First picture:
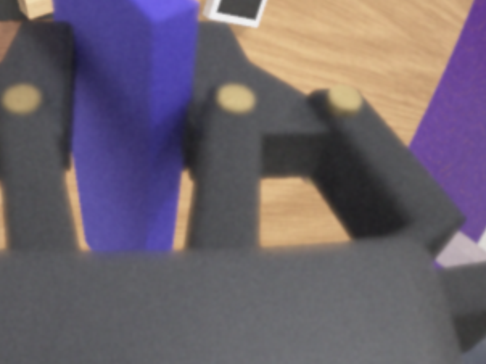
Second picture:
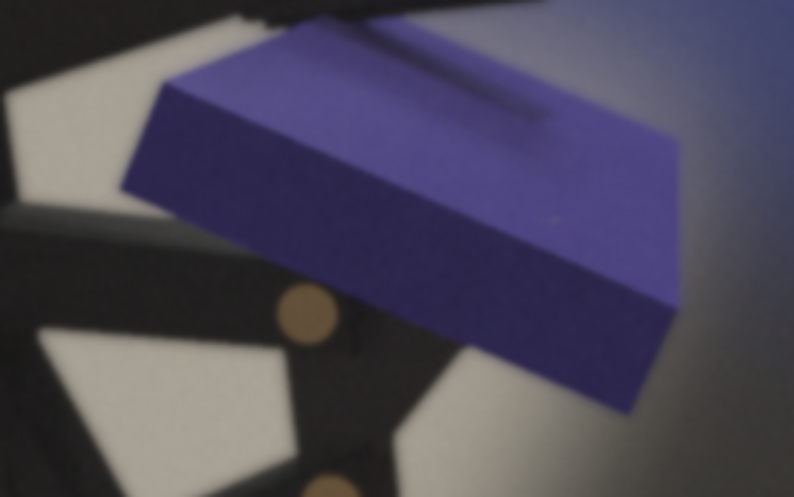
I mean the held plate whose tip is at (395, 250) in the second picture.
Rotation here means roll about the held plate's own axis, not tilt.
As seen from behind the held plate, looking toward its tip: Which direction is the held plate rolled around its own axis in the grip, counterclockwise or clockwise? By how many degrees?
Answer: 30 degrees counterclockwise
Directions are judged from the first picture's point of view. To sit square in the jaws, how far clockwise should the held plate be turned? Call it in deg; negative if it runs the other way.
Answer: 30
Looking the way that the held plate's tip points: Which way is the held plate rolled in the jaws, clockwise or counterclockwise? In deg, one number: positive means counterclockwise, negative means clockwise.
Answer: 30
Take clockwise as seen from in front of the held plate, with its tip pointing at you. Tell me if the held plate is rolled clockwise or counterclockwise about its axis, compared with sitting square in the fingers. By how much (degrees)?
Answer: 30 degrees clockwise
